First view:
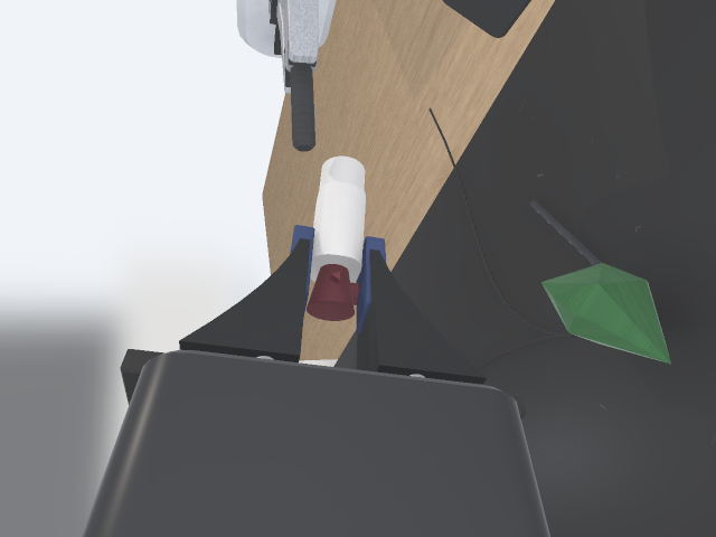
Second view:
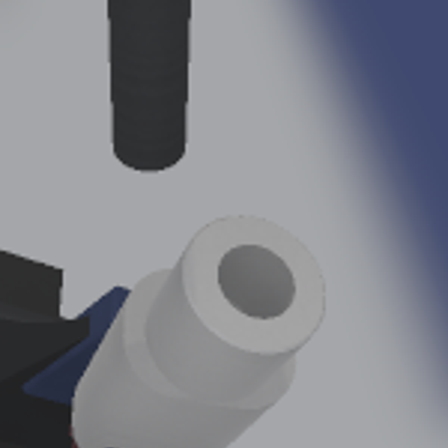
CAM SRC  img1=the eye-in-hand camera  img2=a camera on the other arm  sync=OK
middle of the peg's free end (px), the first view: [304, 148]
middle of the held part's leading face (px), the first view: [343, 170]
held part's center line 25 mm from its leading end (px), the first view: [338, 227]
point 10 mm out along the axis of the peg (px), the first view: [305, 176]
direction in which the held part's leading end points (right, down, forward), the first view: [0.06, -0.87, 0.49]
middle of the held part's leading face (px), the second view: [256, 281]
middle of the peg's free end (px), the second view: [149, 155]
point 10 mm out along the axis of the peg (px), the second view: [149, 216]
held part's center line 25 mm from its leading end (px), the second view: [182, 374]
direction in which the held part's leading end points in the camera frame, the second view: [0.27, -0.39, -0.88]
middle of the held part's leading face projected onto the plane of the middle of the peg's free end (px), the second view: [259, 263]
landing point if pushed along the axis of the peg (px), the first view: [343, 163]
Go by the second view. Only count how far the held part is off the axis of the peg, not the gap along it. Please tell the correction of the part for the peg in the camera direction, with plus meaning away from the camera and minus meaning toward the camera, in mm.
+14.5 mm
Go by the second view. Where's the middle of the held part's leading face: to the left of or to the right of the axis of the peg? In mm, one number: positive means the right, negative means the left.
12.0
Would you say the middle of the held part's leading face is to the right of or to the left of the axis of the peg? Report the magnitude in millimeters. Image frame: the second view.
12.0 mm right
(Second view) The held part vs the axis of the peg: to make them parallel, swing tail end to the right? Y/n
yes
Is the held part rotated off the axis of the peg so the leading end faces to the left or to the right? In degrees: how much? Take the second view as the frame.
16° right
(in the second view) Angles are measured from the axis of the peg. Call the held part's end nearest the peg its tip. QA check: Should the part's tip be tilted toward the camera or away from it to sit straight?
The tip should be tilted 9° away from the camera.
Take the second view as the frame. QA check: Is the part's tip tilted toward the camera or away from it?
The tip is tilted 9° toward the camera.
